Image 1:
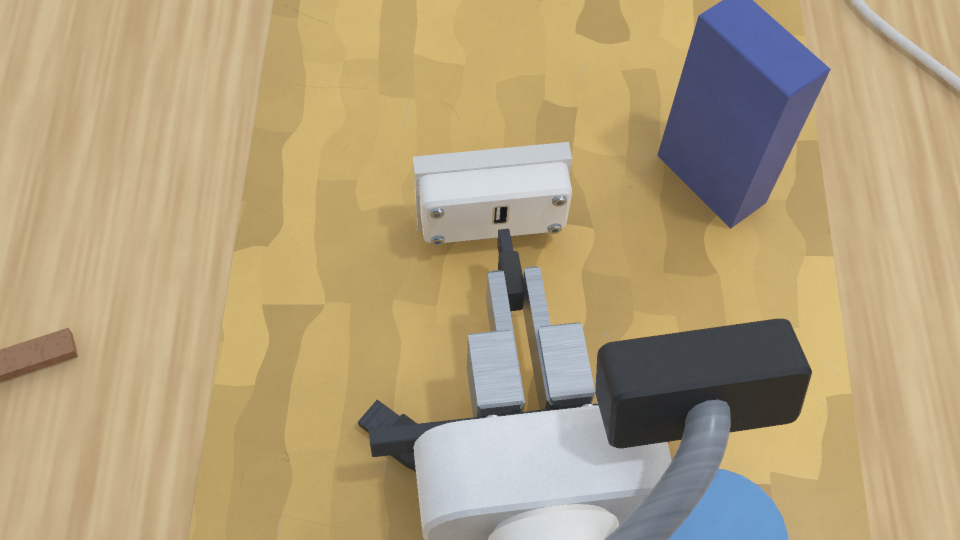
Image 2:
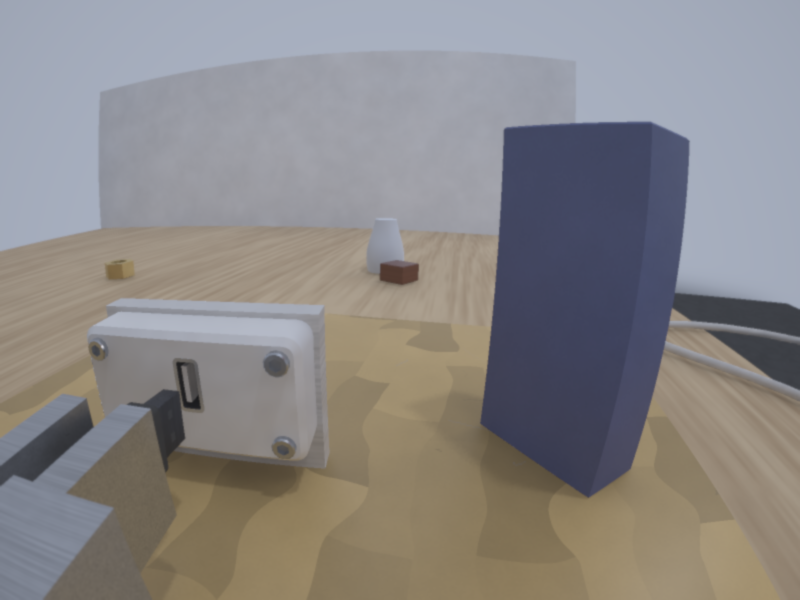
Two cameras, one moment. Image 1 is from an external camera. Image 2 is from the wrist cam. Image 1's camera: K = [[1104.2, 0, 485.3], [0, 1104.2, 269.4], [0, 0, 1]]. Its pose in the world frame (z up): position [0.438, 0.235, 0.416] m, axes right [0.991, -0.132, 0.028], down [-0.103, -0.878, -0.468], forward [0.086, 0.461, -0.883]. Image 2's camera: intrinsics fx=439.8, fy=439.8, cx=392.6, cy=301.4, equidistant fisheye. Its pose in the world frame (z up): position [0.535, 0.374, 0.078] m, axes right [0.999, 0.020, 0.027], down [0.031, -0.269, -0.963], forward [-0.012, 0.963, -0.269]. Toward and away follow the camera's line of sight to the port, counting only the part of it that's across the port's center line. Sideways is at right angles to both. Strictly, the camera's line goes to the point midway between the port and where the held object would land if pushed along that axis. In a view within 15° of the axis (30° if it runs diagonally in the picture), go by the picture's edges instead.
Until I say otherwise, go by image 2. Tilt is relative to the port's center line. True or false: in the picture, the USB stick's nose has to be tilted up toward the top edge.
True
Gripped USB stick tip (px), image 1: [503, 237]
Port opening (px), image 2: [188, 386]

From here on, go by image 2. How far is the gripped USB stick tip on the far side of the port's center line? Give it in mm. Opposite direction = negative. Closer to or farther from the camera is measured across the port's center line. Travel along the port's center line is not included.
2.1

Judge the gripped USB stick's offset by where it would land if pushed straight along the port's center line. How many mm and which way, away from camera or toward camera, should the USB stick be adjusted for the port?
2.1 mm toward the camera.
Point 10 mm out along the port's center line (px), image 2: [170, 405]
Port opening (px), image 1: [500, 215]
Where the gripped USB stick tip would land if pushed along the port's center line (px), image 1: [500, 218]
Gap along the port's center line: 8.8 mm
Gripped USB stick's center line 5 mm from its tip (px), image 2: [164, 423]
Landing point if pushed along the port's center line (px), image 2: [190, 396]
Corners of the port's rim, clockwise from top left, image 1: [495, 207], [507, 206], [506, 222], [493, 223]
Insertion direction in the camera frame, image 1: [-0.13, -0.88, 0.46]
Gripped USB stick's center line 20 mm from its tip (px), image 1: [510, 278]
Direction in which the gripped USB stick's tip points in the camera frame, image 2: [0.01, -0.16, 0.99]

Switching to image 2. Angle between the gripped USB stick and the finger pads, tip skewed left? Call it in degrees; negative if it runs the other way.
0.4
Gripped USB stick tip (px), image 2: [174, 414]
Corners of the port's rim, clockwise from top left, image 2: [175, 361], [194, 362], [201, 409], [183, 407]

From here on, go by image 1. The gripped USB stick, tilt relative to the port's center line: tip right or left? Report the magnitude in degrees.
1.2° left

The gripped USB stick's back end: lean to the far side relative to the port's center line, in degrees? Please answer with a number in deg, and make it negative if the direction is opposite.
-6.2

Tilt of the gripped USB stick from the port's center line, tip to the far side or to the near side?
Far side
